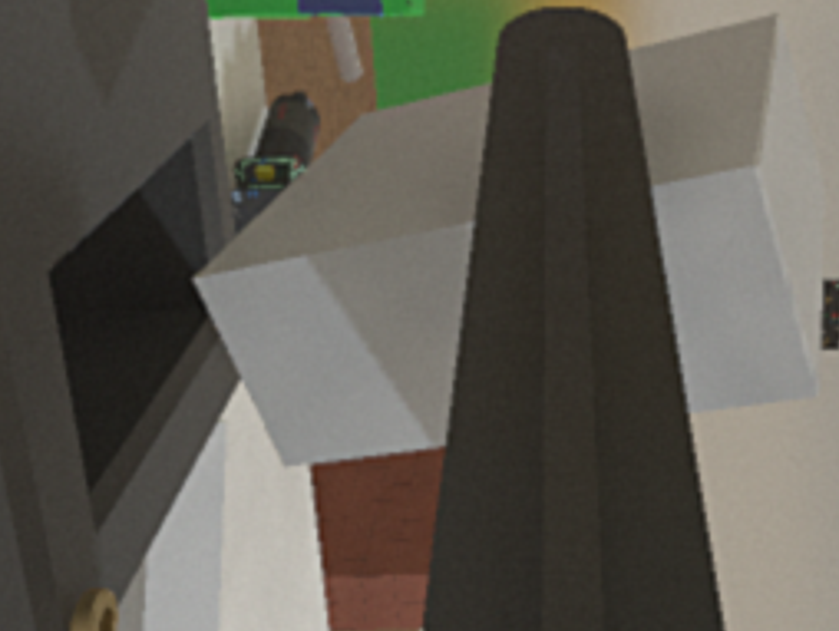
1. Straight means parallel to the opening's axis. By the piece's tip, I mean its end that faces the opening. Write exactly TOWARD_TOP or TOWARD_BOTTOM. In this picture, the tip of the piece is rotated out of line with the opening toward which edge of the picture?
TOWARD_BOTTOM
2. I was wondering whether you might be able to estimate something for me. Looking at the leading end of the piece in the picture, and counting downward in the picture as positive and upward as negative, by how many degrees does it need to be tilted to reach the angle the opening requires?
-9°
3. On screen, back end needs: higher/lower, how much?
Lower, 9°
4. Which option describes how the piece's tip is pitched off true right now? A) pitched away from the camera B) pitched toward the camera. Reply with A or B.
A
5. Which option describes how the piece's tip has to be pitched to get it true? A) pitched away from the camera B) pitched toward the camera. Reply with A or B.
B
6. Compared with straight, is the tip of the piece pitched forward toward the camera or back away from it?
The tip is pitched back away from the camera.
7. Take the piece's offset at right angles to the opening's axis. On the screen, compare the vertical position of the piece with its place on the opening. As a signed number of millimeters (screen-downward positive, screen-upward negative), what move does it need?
+2.8 mm
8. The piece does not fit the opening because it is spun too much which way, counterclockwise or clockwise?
counterclockwise
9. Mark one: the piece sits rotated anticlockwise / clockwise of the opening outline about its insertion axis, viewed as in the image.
anticlockwise
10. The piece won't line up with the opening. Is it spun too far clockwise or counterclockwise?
It's spun 4° too far counterclockwise.
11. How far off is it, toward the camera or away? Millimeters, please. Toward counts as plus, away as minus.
-1.9 mm
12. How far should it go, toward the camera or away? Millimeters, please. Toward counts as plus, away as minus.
+1.9 mm
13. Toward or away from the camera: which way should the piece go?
Toward the camera
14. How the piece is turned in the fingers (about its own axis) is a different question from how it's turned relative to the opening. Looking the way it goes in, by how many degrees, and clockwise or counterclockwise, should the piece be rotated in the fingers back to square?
It should be rotated 16° counterclockwise back to square.
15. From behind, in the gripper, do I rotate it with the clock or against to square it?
against
